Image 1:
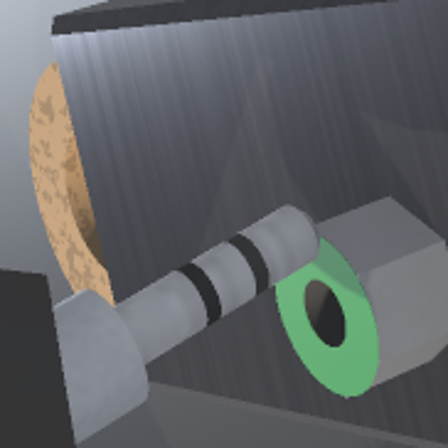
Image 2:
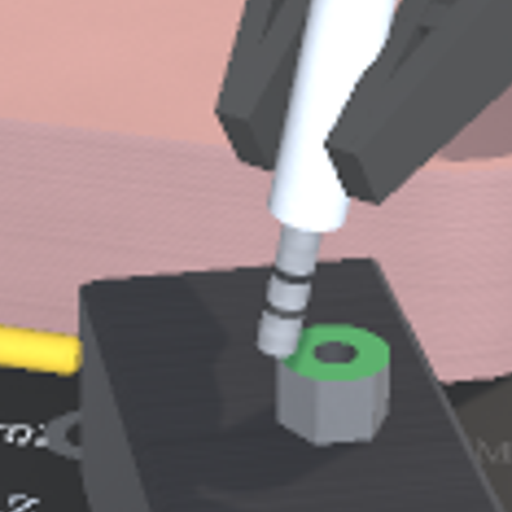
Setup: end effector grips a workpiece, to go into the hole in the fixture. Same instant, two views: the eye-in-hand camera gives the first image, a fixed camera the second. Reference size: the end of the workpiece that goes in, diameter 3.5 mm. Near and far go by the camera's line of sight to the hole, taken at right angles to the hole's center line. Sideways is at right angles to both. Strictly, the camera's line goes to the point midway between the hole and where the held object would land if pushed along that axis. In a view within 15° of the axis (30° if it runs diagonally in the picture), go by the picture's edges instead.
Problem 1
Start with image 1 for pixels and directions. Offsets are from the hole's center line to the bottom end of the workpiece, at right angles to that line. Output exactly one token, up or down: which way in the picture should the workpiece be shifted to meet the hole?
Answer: down

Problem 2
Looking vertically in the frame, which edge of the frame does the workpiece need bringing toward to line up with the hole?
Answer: The bottom edge

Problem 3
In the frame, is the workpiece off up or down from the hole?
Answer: up

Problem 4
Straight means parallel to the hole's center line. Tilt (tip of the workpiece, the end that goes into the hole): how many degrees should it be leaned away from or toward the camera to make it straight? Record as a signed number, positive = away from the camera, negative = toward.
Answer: 5°

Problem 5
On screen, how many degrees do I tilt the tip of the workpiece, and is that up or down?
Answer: 9°, down

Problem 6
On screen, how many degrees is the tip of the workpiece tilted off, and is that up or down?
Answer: 9°, up

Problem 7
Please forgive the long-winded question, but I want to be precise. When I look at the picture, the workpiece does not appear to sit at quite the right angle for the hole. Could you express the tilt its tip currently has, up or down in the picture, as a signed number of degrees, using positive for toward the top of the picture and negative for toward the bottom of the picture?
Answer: +9°
